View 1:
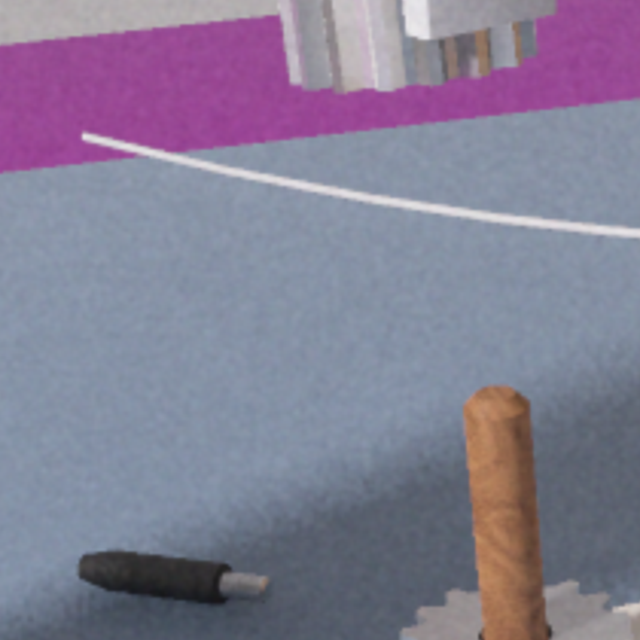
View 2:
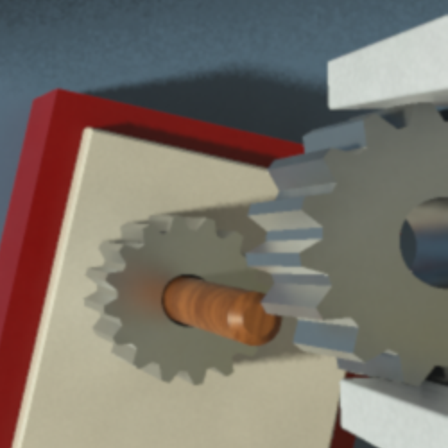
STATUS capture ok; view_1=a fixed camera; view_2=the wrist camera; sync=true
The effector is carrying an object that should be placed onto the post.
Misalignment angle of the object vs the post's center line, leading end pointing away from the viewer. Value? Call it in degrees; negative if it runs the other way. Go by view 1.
-2
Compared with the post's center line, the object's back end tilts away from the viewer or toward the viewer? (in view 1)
away
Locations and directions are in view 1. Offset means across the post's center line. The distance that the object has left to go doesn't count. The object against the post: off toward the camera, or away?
away
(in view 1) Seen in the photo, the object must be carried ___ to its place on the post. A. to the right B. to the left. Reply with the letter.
A
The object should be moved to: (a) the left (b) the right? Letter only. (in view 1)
b
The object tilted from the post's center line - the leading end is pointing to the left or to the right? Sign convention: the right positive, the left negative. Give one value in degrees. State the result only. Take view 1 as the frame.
2
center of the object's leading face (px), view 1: (414,64)
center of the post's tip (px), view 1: (495,393)
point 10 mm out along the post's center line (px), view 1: (489,325)
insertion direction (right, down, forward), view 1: [0.08, 0.94, 0.33]
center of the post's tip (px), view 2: (258,319)
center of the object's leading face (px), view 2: (375,245)
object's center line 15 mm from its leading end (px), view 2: (433,243)
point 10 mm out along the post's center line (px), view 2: (282,326)
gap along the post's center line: 44 mm
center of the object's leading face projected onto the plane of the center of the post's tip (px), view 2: (252,234)
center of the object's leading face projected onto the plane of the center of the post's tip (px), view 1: (442,363)
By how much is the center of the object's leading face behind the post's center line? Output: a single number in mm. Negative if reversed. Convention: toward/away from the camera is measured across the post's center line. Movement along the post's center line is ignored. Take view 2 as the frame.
-3
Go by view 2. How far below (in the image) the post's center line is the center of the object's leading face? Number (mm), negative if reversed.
-14
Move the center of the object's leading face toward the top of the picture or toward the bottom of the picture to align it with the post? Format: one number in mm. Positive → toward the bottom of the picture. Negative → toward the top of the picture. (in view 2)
14
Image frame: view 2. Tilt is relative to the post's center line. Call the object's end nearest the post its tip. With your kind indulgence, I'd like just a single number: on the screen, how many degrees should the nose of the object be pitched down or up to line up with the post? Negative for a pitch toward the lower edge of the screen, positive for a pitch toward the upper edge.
+3°
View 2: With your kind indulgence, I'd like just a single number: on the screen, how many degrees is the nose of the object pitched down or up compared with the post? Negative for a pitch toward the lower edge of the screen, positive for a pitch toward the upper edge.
-3°
